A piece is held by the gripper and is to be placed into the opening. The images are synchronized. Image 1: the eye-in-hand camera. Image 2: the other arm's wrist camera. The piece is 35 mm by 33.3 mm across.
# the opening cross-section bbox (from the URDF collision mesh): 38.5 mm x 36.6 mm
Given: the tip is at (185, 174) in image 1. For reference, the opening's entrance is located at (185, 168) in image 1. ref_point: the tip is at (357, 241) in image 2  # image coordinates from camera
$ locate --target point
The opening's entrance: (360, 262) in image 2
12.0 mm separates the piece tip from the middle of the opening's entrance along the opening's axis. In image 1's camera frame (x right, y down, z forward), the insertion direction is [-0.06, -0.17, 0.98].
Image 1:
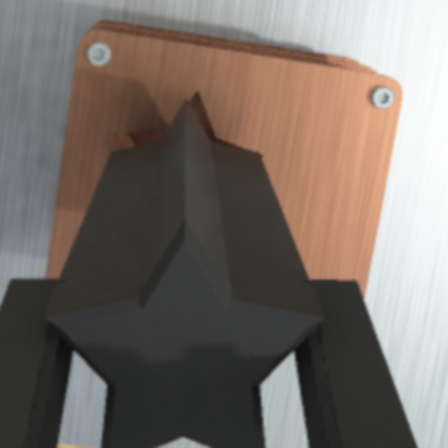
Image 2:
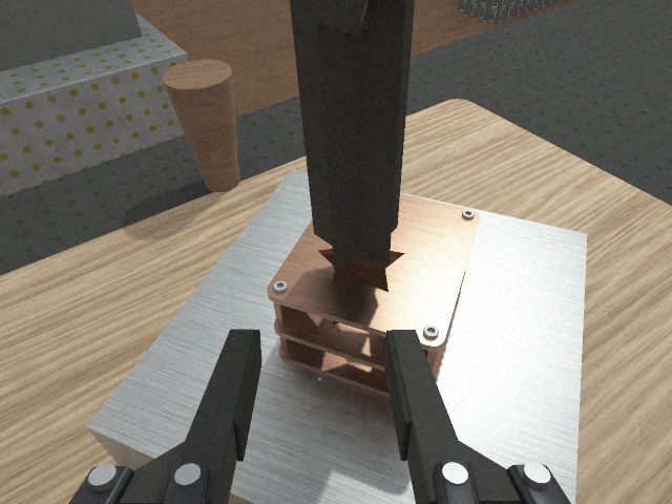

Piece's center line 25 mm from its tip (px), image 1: (185, 199)
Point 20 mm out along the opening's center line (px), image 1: (188, 187)
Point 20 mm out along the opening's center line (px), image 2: (361, 227)
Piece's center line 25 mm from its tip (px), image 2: (356, 194)
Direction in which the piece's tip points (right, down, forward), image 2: [0.04, 0.68, 0.73]
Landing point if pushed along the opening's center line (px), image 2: (357, 262)
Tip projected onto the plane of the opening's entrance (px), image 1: (183, 163)
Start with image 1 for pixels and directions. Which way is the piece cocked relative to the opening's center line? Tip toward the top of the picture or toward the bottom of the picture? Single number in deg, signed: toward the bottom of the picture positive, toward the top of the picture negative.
0
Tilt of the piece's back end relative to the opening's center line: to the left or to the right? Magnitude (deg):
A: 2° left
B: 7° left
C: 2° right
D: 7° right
A
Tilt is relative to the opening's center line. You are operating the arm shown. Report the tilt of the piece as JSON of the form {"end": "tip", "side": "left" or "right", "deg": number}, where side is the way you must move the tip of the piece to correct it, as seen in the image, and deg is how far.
{"end": "tip", "side": "left", "deg": 2}
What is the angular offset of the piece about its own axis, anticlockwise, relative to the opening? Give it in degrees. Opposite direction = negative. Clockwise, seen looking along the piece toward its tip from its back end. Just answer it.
8
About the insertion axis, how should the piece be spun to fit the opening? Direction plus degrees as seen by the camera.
CW 8°
